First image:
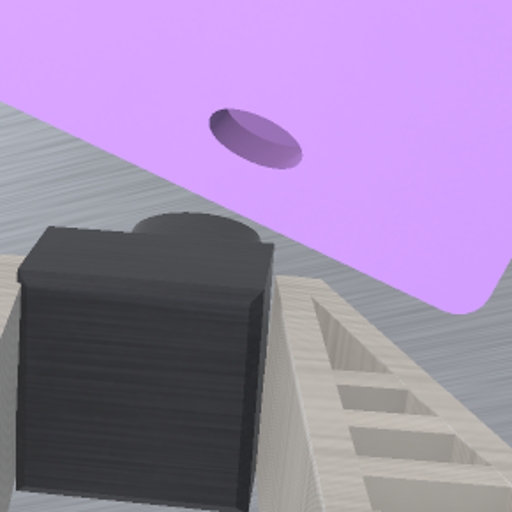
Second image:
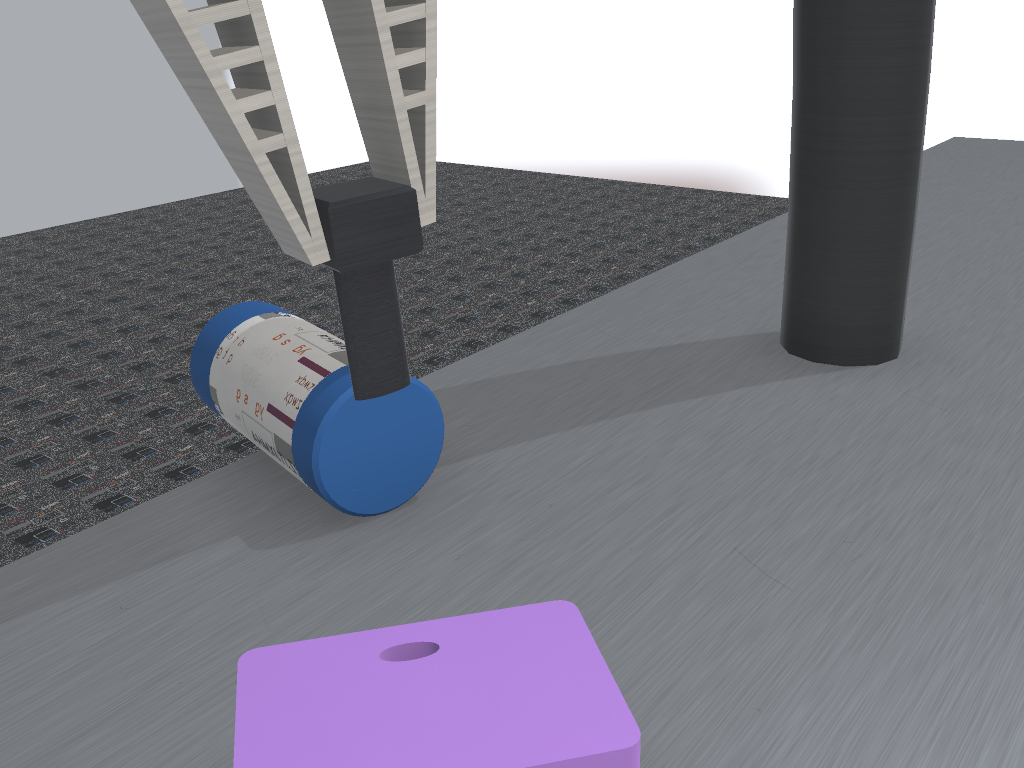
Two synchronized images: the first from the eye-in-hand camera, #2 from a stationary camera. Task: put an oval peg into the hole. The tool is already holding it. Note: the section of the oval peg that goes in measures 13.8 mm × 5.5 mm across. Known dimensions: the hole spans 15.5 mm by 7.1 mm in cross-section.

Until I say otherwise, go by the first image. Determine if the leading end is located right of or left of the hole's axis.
Right
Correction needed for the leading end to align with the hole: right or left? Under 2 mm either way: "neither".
Left
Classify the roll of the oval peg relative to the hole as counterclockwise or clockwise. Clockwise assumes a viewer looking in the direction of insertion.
Counterclockwise
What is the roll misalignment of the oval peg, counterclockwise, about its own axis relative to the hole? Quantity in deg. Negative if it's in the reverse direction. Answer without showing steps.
21
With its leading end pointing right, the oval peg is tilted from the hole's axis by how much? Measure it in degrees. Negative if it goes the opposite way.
-3
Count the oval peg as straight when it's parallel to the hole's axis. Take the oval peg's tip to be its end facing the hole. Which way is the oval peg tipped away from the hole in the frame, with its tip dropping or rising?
rising
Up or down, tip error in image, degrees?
Up 2°
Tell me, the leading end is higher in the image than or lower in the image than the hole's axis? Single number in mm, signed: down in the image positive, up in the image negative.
-3.9
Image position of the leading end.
(196, 237)
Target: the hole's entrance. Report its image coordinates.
(255, 139)
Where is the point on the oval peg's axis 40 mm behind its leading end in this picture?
(141, 376)
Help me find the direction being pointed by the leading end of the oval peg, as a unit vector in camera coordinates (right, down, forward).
[0.17, -0.37, 0.91]
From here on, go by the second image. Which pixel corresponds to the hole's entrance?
(409, 651)
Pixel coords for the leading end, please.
(382, 390)
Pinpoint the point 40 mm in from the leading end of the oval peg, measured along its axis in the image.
(355, 212)
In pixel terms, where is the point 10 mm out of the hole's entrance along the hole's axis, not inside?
(406, 618)
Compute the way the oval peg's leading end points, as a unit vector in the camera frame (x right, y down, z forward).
[0.10, 0.92, 0.38]
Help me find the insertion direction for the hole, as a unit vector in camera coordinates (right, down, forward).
[0.03, 0.93, 0.37]
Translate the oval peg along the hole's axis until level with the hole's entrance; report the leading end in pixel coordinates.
(405, 664)
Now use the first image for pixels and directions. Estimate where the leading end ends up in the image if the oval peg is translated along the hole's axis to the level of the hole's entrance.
(278, 114)
